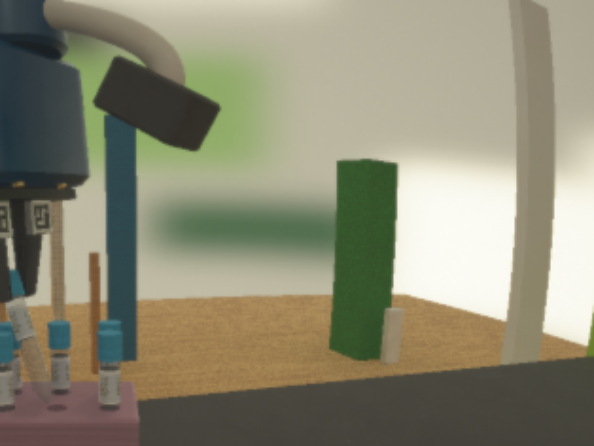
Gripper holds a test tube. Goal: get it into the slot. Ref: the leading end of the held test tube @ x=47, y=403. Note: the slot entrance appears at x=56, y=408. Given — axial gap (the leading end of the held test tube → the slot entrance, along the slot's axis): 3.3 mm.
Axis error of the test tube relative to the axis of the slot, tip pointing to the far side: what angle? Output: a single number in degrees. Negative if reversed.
-17

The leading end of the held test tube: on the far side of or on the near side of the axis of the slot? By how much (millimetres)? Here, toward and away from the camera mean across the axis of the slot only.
Can't tell exactly from this view: somewhere between 10.0 mm to the near side and 2.0 mm to the far side. A closer look or another angle would help.

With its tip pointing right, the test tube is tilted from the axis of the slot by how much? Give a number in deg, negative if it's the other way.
+16

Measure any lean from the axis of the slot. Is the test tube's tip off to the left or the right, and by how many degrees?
The right, 16°

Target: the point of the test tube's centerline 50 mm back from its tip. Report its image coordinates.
x=15, y=303

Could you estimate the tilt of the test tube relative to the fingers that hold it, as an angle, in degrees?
19 degrees

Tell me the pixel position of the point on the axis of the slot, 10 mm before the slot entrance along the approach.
x=56, y=388

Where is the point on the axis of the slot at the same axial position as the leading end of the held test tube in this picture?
x=56, y=401

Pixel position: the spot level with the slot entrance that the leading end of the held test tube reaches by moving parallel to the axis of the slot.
x=47, y=409
